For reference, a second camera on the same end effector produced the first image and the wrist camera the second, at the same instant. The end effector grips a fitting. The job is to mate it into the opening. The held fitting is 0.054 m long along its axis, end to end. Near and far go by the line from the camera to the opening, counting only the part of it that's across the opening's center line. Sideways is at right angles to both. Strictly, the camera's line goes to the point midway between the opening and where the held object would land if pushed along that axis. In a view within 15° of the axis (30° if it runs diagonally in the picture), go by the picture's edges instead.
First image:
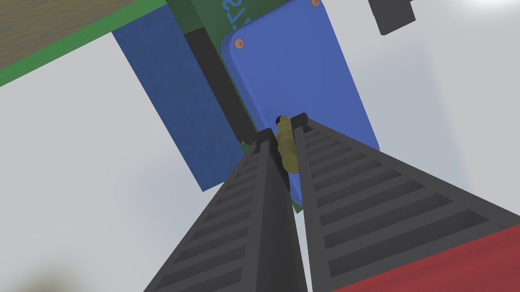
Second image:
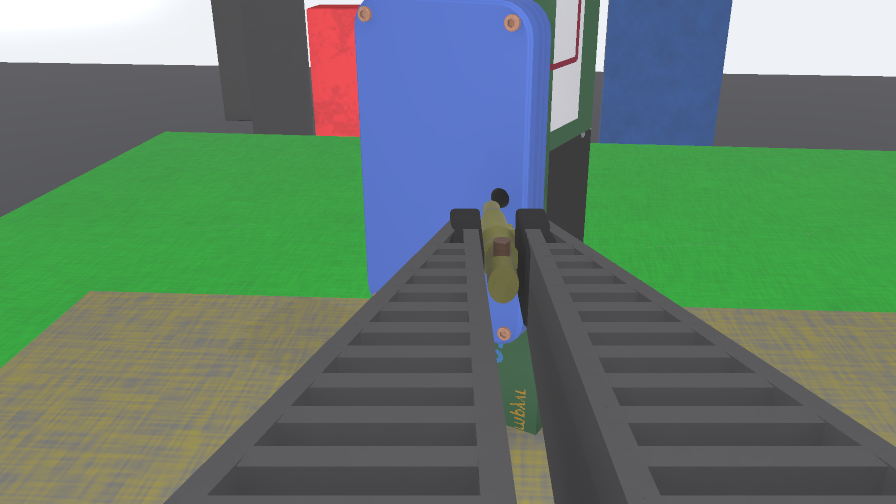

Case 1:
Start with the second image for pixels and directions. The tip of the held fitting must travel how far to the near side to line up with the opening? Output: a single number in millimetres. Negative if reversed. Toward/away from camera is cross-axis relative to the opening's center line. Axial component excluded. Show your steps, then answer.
The second image: tip at (491, 208), opening at (499, 198)
The first image: tip at (284, 119), opening at (280, 121)
Let g be the gap along the axis, d the offset away from the second image's camera, and s the offset downward in the second image
s ≈ 1.3 mm
In the second image it looks 3.6 mm out along the axis: 0.54 g + 0.84 d = 3.6
In the first image it looks -1.3 mm across the axis (down is positive): -0.96 d - 0.3 s = -1.3
Solving: g = 5.2 mm, d = 0.9 mm
Answer: 0.9

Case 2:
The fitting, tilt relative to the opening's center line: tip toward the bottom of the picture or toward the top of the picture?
up

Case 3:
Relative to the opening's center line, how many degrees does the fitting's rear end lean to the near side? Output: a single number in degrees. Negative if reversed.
26

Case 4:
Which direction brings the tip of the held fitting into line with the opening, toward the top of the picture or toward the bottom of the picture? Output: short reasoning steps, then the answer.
Tip at (491, 208), opening at (499, 198)
Gap along the axis ≈ 5.2 mm
Pushed straight in, it lands at (499, 203)
Its miss has a component of 4.3 px toward the bottom of the picture
Scale that way ≈ 3.41 px/mm
Offset = 4.3 / 3.41 = 1.3 mm
Answer: up

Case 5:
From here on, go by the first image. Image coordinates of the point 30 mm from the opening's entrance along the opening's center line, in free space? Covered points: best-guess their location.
(314, 125)

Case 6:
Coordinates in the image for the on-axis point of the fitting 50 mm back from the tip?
(291, 159)

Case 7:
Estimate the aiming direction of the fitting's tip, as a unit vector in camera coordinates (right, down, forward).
[0.00, -0.38, 0.93]

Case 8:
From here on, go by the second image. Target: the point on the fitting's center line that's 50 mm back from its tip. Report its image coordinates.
(502, 278)

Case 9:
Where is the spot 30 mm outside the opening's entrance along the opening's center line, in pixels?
(446, 230)

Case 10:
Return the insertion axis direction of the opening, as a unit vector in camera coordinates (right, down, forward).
[0.51, -0.34, 0.79]

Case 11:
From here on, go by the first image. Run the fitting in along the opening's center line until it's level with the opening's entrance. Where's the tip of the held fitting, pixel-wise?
(279, 118)
